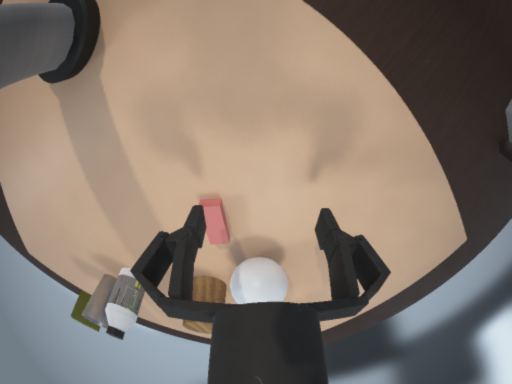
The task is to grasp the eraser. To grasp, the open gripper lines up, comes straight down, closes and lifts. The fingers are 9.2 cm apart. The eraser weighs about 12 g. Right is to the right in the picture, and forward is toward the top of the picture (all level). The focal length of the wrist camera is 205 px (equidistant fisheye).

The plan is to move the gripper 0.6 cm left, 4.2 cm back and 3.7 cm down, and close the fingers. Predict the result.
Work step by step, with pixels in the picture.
Open fingertips: [212, 221] and [297, 223]
Their height above the table: 0.4 cm
Way in: a finger hits the eraser at [208, 218].
Answer: A finger hits the eraser on the way in.

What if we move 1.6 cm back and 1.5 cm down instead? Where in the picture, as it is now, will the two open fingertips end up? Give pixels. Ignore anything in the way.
[210, 218] and [310, 220]

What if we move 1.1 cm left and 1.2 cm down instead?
[194, 207] and [301, 210]

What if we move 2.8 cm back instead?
[210, 239] and [311, 241]
